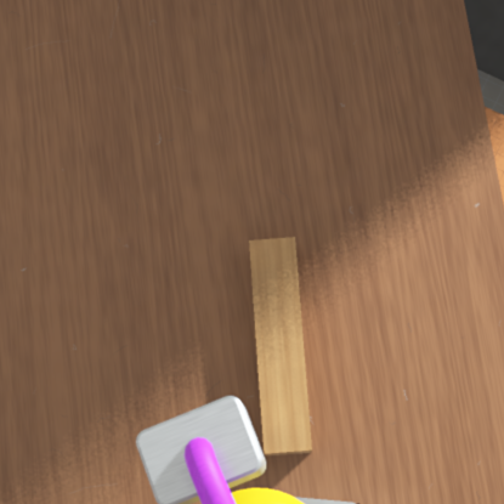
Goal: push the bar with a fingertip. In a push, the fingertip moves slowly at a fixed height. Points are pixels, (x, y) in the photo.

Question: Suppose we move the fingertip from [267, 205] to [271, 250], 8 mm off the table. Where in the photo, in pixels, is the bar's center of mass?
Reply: [280, 345]

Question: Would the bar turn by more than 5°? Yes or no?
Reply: No
